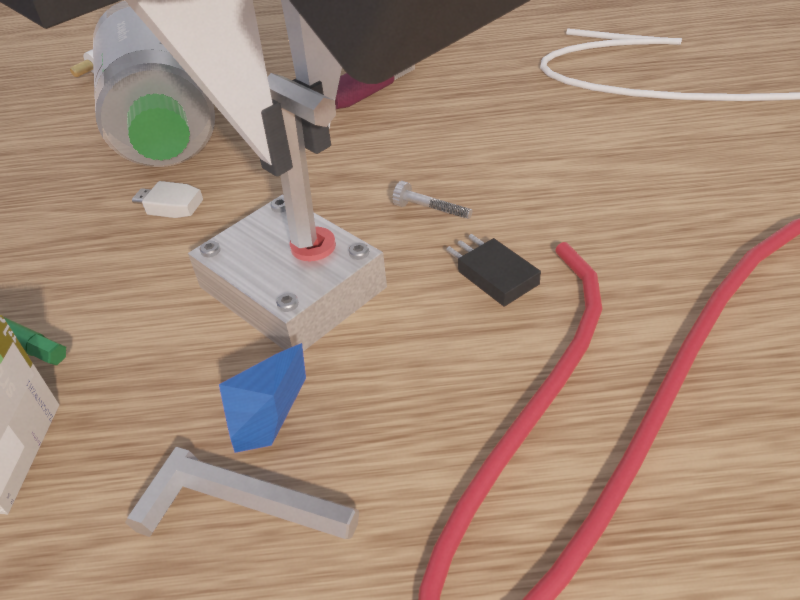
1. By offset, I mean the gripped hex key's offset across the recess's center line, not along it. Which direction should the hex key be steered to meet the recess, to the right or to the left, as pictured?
It should be steered to the right.
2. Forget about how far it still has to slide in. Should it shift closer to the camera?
No
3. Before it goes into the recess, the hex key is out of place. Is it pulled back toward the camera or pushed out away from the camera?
Pulled back
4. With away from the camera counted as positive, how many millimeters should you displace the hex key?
2 mm
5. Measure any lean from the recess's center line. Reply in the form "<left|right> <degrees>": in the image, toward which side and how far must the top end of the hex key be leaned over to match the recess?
left 3
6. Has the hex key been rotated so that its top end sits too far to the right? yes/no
yes
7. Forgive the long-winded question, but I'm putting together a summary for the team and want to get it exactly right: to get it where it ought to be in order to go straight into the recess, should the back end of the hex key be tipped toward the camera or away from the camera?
Toward
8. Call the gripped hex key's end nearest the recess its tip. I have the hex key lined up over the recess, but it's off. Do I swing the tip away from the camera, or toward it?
Away from the camera.
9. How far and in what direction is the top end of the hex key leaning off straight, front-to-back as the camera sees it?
2° away from the camera
